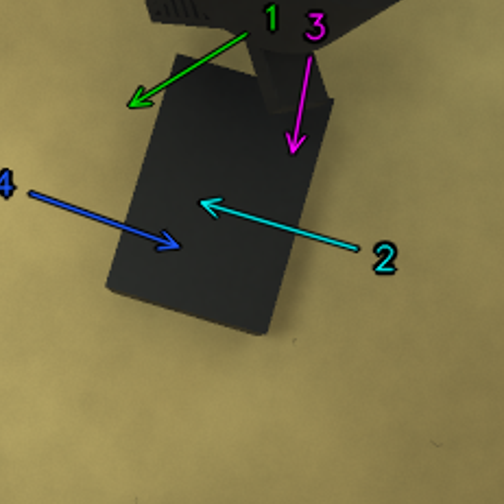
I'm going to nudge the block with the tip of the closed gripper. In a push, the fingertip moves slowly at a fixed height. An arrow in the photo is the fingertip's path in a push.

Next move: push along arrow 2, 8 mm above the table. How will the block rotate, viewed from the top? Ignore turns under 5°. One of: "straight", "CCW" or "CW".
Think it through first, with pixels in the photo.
The push goes from (356, 248) to (201, 202).
In the photo, it goes mostly left.
The center of mass is at (217, 200). Projected to the push's height, it's at (216, 206).
The push's line passes through the center of mass.
Pushing left, through the center of mass, slides it with almost no turn.
Answer: straight
